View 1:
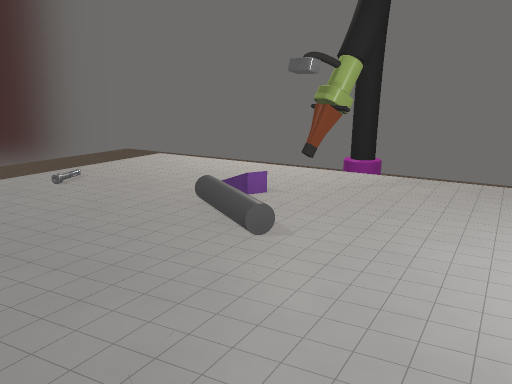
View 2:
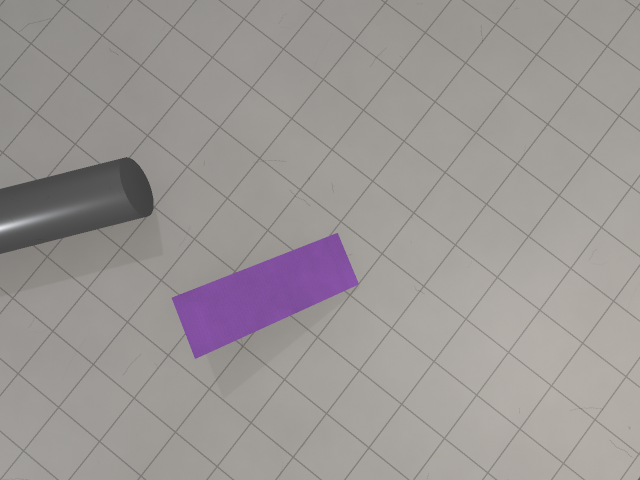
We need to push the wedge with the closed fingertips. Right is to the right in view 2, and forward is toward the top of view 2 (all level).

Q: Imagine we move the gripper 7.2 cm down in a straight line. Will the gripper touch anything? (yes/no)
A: yes
